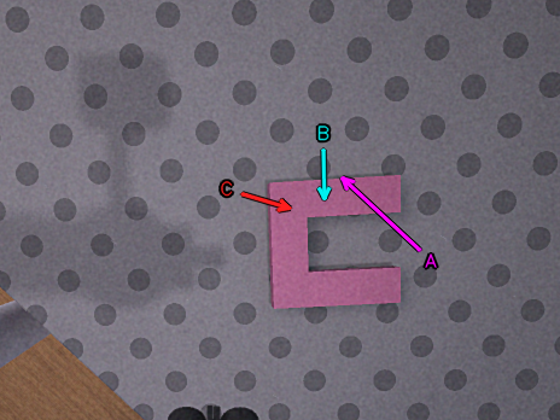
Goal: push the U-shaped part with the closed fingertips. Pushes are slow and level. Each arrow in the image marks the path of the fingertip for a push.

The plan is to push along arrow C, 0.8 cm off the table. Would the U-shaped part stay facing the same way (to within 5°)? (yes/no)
no
